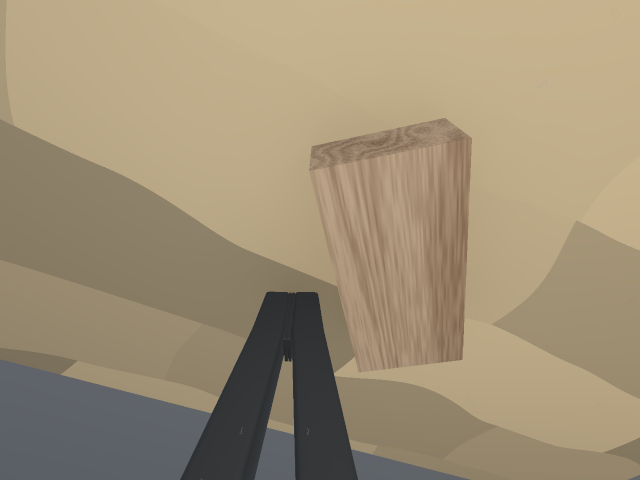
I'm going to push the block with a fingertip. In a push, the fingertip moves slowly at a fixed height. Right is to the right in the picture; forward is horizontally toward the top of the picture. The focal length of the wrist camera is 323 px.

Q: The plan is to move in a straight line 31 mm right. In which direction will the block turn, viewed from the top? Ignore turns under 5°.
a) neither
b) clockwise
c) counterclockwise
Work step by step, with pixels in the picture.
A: The push goes from (292, 303) to (377, 304).
In the picture, it goes mostly right.
The center of mass is at (395, 264).
The push's line passes below the center of mass.
Pushing right, below the center of mass, turns it counterclockwise.
Answer: c
